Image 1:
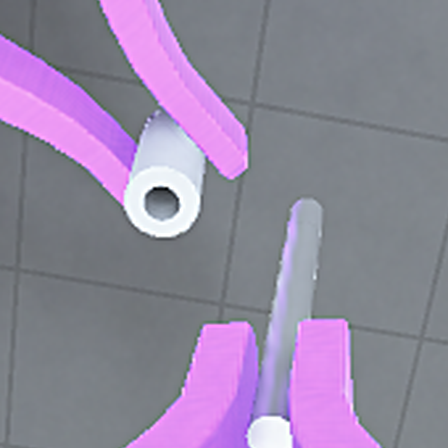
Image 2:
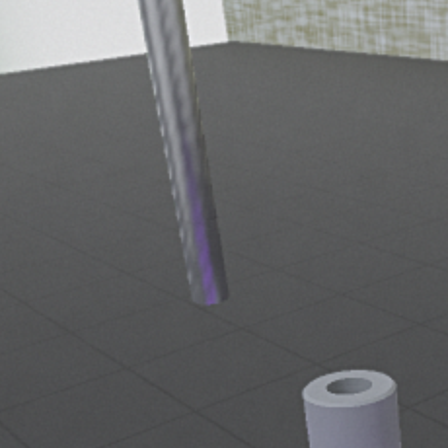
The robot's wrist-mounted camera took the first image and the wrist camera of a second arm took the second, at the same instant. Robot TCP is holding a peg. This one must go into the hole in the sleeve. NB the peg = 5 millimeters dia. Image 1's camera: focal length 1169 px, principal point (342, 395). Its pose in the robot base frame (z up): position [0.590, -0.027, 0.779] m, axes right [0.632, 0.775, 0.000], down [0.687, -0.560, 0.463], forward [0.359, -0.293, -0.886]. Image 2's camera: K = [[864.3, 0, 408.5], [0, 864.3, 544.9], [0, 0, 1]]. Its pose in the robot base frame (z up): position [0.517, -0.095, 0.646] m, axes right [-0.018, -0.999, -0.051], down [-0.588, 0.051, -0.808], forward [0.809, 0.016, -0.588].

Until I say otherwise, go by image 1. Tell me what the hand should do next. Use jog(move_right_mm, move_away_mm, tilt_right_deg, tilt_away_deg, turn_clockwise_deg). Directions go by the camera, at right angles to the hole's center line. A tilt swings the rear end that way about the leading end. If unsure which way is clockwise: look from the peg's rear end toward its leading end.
jog(-22.8, 3.6, 5, 2, 0)
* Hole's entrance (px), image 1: (161, 203)
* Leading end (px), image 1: (307, 213)
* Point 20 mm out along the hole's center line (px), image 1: (151, 253)
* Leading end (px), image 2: (210, 297)
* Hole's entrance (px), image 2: (349, 386)
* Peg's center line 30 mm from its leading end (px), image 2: (167, 44)
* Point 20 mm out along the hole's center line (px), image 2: (331, 221)
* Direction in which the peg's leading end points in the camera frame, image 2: [0.03, 0.80, 0.60]
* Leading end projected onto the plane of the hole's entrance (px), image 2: (222, 359)
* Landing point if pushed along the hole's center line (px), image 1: (305, 193)

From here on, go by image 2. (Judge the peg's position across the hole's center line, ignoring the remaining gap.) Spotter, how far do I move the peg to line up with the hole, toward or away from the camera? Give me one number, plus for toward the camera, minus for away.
+16.5 mm

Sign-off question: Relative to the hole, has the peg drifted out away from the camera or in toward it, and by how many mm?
Out away from the camera, 16.5 mm
